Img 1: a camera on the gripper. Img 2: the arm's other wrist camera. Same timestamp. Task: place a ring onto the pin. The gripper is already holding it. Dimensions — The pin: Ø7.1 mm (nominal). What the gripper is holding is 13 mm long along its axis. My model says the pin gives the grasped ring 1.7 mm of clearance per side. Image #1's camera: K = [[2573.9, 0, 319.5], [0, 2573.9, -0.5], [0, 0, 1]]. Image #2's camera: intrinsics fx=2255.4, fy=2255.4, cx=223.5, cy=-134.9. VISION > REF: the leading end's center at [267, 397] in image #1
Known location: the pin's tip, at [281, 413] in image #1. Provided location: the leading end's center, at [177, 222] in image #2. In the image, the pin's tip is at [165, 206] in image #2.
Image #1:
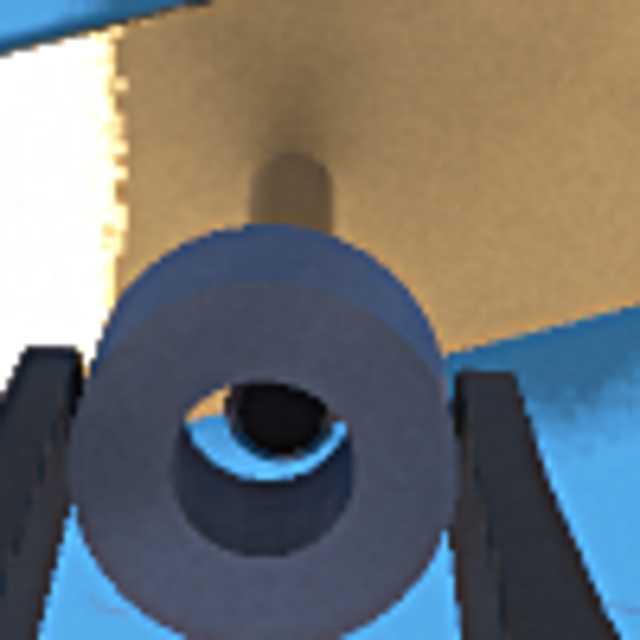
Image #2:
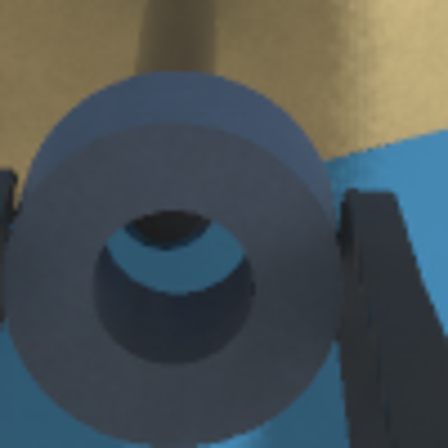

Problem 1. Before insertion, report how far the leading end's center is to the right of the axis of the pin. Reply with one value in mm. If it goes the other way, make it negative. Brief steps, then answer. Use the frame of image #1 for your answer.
Leading end at [267, 397], pin at [281, 413]
Gap along the axis ≈ 0.2 mm
Pushed straight on, it lands at [267, 396]
Its miss has a component of 15.4 px left
Scale that way ≈ 16.23 px/mm
Offset = 15.4 / 16.23 = 0.9 mm
Answer: -0.9
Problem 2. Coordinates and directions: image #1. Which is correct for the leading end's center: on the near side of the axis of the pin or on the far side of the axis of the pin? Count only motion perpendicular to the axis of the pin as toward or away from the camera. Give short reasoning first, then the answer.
Image #1: leading end at [267, 397], pin at [281, 413]
Image #2: leading end at [177, 222], pin at [165, 206]
Let g be the gap along the axis, d the offset away from image #1's camera, and s the offset to the right in image #1
s ≈ -0.9 mm
In image #1 it looks -0.9 mm out along the axis: 0.33 g + 0.94 d + 0.01 s = -0.9
In image #2 it looks 1.0 mm out along the axis: 0.33 g - 0.95 d + 0.03 s = 1.0
Solving: g = 0.2 mm, d = -1.0 mm
Answer: Near side
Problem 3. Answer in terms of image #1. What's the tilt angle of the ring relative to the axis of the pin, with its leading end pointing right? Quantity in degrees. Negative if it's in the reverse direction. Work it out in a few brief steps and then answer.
Leading end at [267, 397]
10 mm back along its center line: [263, 453]
If it were straight, that would be at [263, 454]
The difference has a component of 0.4 px right
At about 17.34 px/mm, that's 0.4 / 17.34 = 0.0 mm
Its back end leans asin(0.0 / 10) = 0° that way
Answer: 0
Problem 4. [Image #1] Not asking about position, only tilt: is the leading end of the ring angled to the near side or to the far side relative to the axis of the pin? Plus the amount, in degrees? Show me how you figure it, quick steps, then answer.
Leading end at [267, 397]
10 mm back along its center line: [263, 453]
If it were straight, that would be at [263, 454]
The difference has a component of 1.0 px to the near side
At about 16.51 px/mm, that's 1.0 / 16.51 = 0.1 mm
Its back end leans asin(0.1 / 10) = 1° that way, so its leading end points to the far side
Answer: Far side, 1 degree
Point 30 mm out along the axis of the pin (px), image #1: [272, 614]
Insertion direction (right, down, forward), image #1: [0.00, -0.18, 0.98]
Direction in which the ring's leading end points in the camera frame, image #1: [0.00, -0.17, 0.98]
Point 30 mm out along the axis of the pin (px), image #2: [150, 378]
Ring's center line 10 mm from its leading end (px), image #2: [174, 273]
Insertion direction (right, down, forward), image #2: [0.00, -0.18, 0.98]
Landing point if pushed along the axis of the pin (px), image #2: [177, 220]
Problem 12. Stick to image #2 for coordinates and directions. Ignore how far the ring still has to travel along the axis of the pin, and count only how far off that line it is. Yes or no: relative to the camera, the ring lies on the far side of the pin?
Yes
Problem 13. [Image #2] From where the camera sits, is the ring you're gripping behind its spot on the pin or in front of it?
Behind
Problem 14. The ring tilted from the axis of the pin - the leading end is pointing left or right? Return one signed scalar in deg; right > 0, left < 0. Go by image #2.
0
